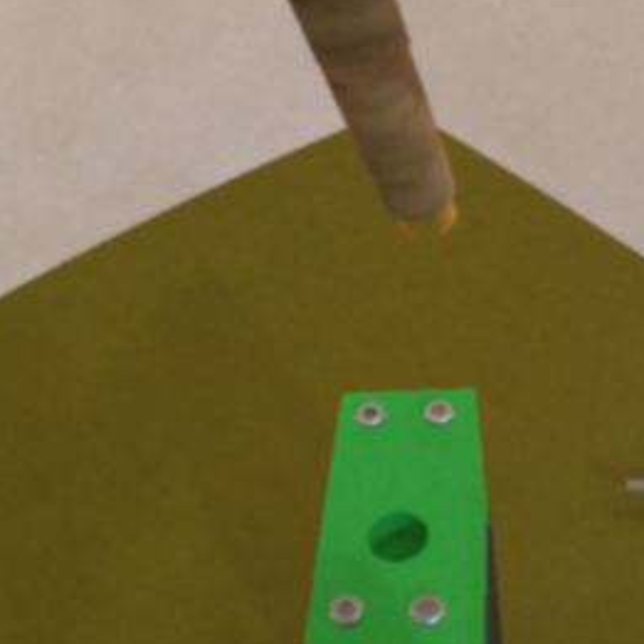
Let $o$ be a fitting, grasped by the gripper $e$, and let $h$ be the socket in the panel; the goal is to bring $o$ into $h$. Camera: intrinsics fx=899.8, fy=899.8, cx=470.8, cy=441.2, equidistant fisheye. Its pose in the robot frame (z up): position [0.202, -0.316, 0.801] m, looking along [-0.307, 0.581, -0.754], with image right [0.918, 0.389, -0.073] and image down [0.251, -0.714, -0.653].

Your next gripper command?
Tilt the fitting's upper end 9 degrees right and 18 degrees farther from the camera, pivoting on its leading end. Shift the fitting 11 mm left and 32 mm closer to the camera. Then push it straight in.
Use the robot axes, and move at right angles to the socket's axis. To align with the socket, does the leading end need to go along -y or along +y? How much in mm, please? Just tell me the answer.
-y, 33 mm
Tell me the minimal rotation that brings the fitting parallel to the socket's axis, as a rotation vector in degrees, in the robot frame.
[-20, -1, 0]
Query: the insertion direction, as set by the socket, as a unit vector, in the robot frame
[0.00, 0.00, -1.00]
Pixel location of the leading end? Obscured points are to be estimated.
(428, 218)
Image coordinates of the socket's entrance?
(397, 536)
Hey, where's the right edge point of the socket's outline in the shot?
(428, 531)
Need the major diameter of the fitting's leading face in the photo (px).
57 px
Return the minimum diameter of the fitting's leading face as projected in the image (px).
44 px
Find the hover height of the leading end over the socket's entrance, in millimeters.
28 mm
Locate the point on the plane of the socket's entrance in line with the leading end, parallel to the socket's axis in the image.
(446, 361)
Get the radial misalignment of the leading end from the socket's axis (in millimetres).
34 mm
